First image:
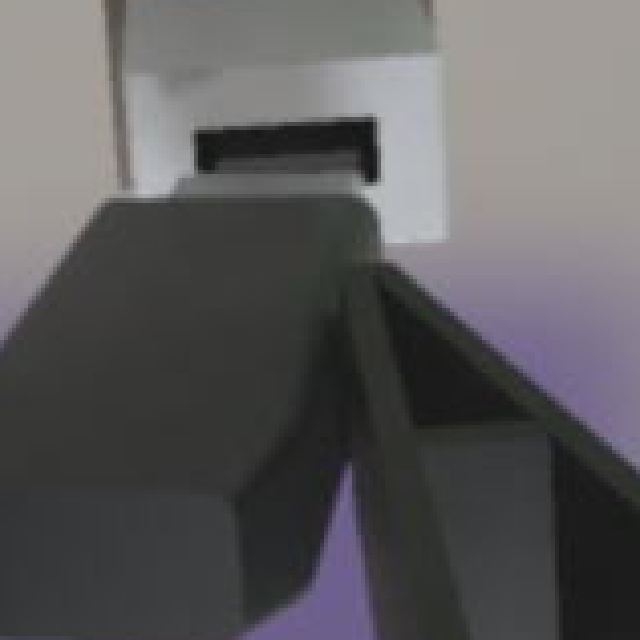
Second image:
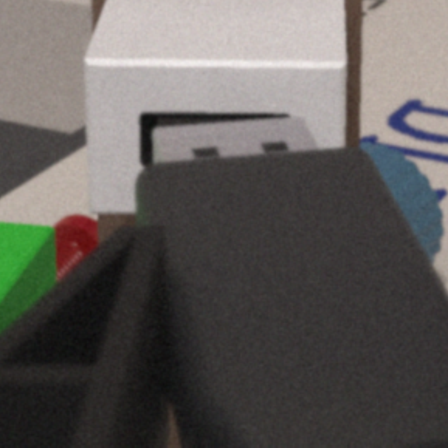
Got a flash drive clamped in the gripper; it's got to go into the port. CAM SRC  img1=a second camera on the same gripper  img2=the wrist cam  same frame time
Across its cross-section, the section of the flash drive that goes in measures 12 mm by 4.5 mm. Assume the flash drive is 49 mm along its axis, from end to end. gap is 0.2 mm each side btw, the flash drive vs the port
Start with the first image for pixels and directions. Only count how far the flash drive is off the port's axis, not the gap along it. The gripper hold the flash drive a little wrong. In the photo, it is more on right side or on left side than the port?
Left side

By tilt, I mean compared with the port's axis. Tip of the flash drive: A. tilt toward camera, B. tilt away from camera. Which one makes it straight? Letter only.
A

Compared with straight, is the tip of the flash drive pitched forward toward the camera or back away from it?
The tip is pitched back away from the camera.

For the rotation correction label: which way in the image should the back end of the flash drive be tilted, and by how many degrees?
Right, 12°

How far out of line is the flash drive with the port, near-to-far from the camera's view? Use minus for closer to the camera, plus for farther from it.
+1.4 mm

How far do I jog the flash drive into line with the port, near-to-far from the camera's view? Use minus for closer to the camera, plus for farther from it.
-1.4 mm
